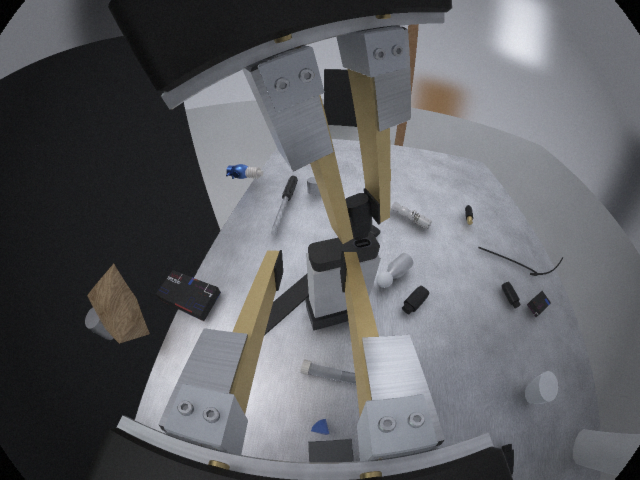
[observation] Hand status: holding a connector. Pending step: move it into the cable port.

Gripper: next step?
Tilt the connector's rear end 9° right and 16° away from the camera, pivoting on its tip. Shift the connector 2 mm right and 1 mm away from the camera. Then push it straight in.

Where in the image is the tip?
(361, 234)

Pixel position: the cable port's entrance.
(362, 243)

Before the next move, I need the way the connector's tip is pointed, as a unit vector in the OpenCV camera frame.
[0.22, 0.51, 0.83]

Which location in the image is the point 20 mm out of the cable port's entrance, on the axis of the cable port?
(366, 222)

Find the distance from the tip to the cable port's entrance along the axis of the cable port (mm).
9

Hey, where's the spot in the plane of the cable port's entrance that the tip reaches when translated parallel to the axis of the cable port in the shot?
(359, 243)
